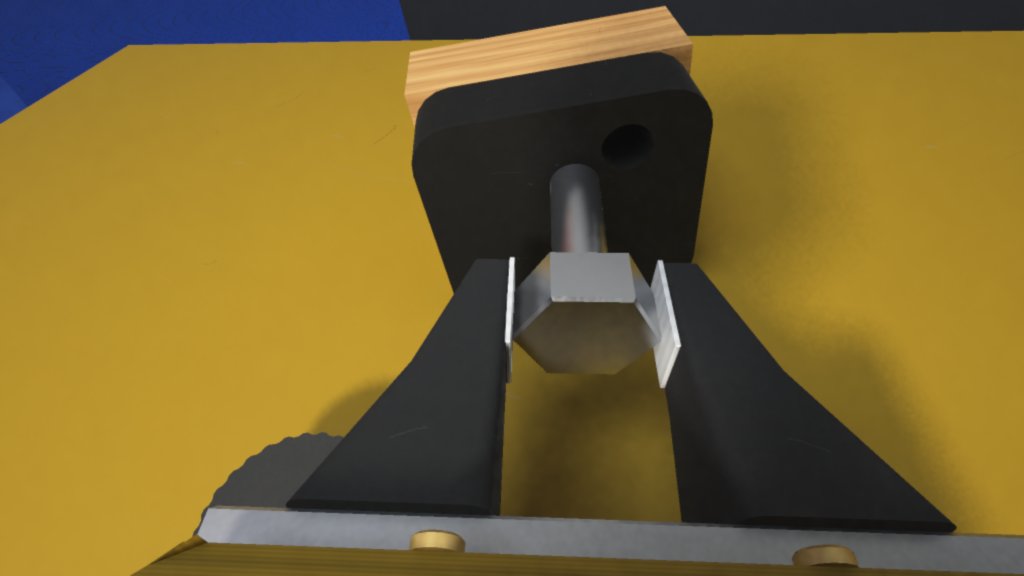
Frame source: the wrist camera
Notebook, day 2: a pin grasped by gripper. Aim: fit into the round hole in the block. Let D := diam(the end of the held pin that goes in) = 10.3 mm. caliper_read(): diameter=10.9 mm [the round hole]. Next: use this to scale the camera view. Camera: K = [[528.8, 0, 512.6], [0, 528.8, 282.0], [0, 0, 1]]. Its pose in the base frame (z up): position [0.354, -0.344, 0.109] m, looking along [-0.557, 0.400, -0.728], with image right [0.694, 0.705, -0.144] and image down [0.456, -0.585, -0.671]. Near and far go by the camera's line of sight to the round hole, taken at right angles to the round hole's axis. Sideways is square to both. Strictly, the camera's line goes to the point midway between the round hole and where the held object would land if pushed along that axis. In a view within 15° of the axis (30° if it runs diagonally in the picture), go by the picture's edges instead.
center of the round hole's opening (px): (627, 148)
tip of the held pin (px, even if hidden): (574, 179)
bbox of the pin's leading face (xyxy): [556, 165, 591, 192]
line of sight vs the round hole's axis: 36°
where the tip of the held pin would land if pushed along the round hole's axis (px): (573, 175)

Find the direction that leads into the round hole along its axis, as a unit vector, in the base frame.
[-0.76, 0.65, 0.00]

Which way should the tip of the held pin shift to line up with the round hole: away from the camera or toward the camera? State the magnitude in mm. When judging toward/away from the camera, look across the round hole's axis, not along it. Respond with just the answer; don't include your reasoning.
2 mm toward

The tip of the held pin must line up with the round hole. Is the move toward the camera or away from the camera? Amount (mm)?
2 mm toward

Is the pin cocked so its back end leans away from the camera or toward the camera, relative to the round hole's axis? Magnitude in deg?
1° away

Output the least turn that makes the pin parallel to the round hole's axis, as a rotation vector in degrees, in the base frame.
[-1, -2, 6]

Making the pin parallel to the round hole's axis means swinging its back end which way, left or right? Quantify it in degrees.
6° right
